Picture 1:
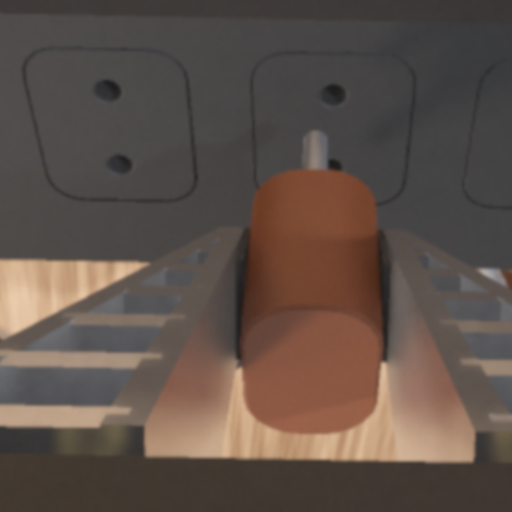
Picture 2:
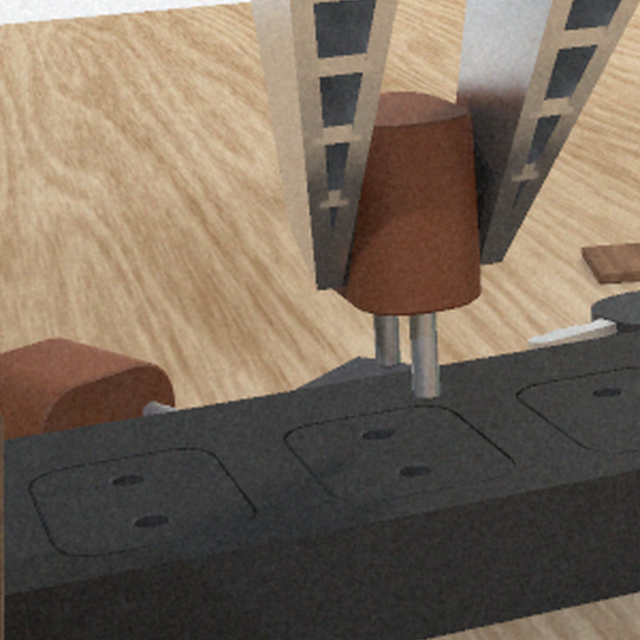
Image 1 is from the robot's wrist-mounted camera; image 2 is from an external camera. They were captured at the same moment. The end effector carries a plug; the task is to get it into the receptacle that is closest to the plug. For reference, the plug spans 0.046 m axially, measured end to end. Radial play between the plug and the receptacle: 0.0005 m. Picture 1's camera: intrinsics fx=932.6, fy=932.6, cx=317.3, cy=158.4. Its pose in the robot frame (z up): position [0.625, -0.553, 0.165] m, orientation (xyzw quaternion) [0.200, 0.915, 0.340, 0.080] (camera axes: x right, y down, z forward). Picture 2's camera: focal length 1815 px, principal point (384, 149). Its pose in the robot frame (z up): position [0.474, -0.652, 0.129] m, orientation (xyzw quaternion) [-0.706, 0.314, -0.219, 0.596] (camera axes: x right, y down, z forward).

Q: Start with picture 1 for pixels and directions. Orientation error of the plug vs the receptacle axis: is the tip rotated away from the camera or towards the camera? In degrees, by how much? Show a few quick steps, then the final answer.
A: If it were straight, the plug would be seen about 42° from end-on
It's seen about 42° from end-on
Its rear end leans 42 - 42 = 0°
Answer: 0 degrees

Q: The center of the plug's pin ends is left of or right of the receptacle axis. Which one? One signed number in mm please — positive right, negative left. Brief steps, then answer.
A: Tip at (314, 176), receptacle at (331, 134)
Gap along the axis ≈ 11.5 mm
Pushed straight in, it lands at (315, 137)
Its miss has a component of 16.1 px left
Scale that way ≈ 4.98 px/mm
Offset = 16.1 / 4.98 = 3.2 mm
Answer: -3.2
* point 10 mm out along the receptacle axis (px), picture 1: (331, 167)
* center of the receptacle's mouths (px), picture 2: (395, 450)
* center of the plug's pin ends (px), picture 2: (407, 380)
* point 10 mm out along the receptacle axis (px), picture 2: (392, 393)
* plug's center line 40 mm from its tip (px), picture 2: (392, 145)
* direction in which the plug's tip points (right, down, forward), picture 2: [0.06, 0.98, 0.19]
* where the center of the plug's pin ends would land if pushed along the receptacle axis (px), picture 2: (411, 445)
